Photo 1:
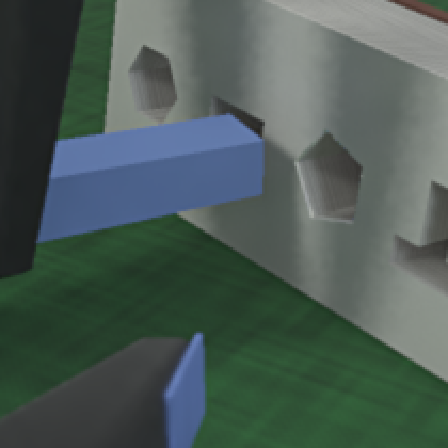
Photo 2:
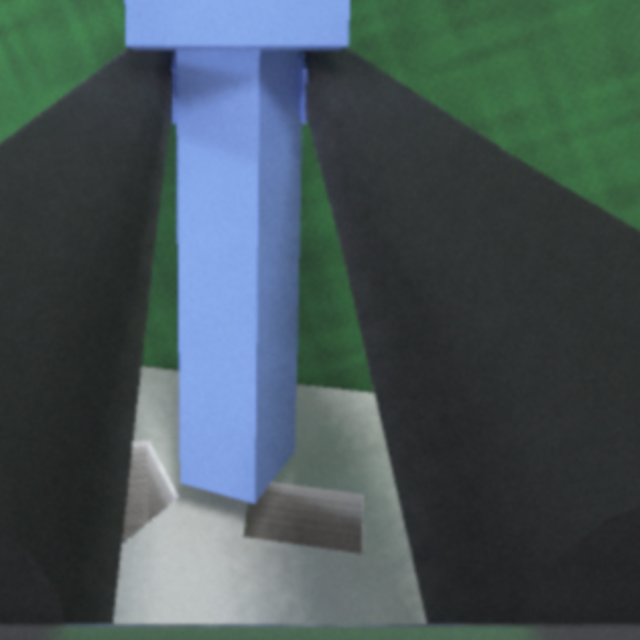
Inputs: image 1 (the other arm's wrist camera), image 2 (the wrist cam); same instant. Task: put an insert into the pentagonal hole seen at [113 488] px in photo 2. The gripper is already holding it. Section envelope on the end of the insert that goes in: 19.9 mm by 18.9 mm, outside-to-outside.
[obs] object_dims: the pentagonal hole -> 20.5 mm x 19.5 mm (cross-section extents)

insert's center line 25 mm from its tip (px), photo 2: [233, 317]
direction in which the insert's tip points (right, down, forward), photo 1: [0.68, -0.15, 0.72]
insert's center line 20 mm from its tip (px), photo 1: [166, 173]
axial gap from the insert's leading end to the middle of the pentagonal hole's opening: 8.9 mm

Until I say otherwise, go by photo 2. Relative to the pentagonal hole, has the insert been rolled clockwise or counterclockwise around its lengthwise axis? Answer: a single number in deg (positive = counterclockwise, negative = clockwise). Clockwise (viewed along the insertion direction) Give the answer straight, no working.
9.0
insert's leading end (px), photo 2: [232, 451]
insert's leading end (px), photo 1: [238, 159]
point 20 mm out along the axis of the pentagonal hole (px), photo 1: [260, 194]
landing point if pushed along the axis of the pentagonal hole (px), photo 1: [268, 154]
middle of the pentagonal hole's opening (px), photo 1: [328, 179]

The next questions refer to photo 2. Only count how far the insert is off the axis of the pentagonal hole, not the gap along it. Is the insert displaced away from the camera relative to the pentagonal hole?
No

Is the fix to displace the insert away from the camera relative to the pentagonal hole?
Yes
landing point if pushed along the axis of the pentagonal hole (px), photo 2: [232, 496]

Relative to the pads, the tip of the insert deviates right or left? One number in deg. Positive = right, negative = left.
0.0
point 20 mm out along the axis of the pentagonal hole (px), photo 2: [111, 385]

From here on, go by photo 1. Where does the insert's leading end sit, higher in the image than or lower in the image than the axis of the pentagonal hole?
higher

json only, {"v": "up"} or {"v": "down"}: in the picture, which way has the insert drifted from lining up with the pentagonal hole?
{"v": "up"}
